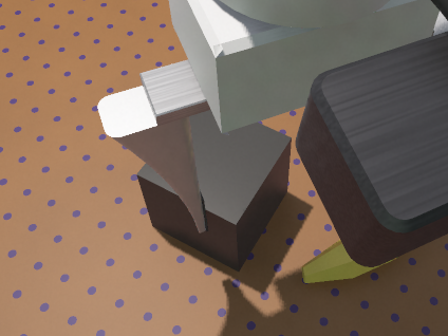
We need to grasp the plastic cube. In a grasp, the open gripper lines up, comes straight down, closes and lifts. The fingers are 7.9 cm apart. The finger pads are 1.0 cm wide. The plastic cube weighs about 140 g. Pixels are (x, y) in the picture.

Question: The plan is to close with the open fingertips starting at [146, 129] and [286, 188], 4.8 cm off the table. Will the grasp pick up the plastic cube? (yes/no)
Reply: yes
